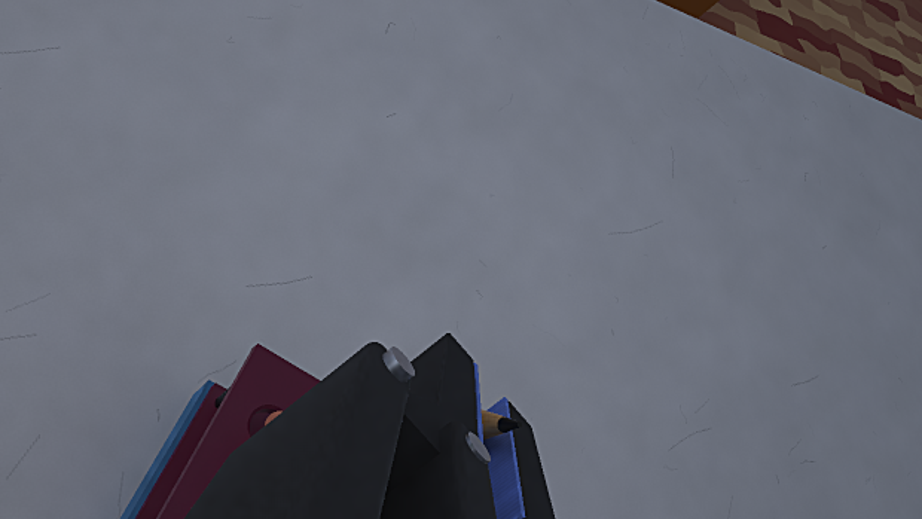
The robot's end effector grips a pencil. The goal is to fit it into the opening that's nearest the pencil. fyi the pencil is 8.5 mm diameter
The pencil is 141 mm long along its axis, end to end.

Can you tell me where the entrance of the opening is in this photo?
(269, 426)
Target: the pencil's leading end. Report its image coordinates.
(277, 425)
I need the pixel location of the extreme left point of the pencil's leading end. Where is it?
(267, 424)
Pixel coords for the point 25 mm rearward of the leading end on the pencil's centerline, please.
(302, 425)
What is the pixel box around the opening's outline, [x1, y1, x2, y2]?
[250, 407, 287, 445]
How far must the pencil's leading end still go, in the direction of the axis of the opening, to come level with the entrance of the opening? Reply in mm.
2.2 mm
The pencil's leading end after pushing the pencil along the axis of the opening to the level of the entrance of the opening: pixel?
(275, 427)
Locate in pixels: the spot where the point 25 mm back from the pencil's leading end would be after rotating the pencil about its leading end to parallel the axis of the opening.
(309, 404)
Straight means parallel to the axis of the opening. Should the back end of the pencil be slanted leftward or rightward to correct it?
It should be slanted rightward.
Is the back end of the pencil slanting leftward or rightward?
It slants leftward.
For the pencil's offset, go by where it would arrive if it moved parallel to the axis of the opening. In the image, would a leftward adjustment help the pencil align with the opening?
Yes
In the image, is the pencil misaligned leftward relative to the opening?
No
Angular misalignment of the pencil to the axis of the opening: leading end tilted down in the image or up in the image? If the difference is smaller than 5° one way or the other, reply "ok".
up
